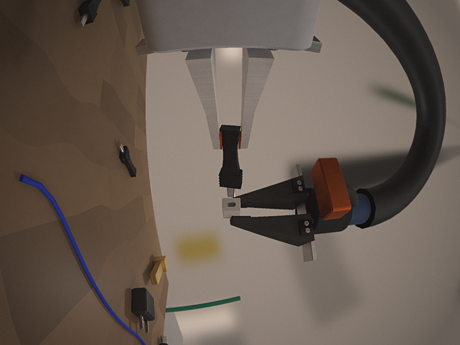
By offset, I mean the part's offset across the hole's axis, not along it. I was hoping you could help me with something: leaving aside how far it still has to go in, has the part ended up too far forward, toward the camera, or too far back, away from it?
back
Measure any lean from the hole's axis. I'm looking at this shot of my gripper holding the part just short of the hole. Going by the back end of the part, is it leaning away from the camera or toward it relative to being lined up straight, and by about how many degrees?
Away from the camera, 21°
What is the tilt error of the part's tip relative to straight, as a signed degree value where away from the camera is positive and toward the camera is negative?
-21°
